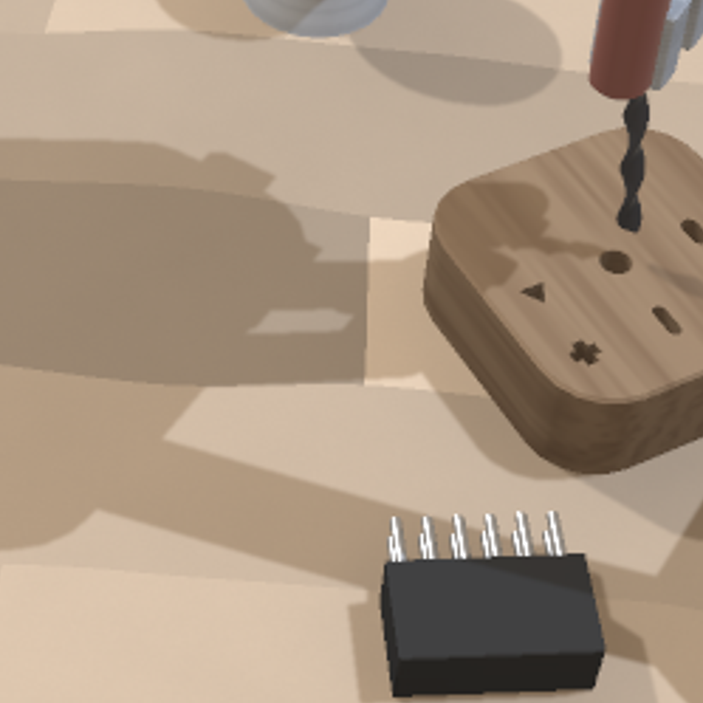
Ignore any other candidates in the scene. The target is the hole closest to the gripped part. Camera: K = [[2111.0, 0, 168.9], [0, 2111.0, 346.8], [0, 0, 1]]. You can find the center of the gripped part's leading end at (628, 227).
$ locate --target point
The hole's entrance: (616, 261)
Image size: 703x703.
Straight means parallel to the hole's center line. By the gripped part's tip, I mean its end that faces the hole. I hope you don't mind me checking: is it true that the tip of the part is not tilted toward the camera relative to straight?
No
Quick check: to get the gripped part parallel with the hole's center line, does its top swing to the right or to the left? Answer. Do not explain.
right
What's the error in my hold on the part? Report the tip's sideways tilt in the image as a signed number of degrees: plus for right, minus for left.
8°
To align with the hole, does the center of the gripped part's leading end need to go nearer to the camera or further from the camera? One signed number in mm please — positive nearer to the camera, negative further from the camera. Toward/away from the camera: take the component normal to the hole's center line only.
+2.2
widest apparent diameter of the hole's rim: 32 px
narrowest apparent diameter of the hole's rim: 23 px
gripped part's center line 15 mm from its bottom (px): (633, 155)
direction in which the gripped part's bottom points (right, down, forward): [0.09, 0.75, 0.66]
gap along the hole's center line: 6.4 mm
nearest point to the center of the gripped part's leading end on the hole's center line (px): (622, 235)
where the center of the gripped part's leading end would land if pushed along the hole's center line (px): (621, 253)
